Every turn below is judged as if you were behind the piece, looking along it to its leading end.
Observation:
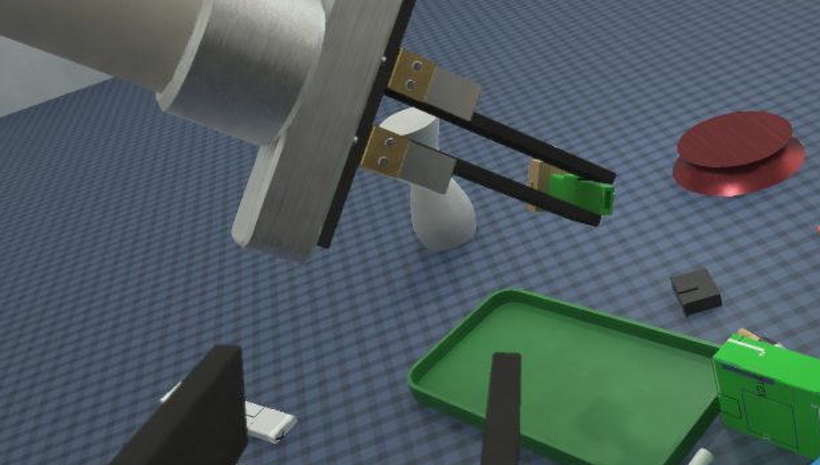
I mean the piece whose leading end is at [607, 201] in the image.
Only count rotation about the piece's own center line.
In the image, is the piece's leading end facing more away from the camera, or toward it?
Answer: toward
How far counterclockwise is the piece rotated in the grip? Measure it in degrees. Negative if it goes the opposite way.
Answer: -18
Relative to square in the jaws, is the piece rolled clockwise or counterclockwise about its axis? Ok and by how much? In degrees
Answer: clockwise, 18 degrees
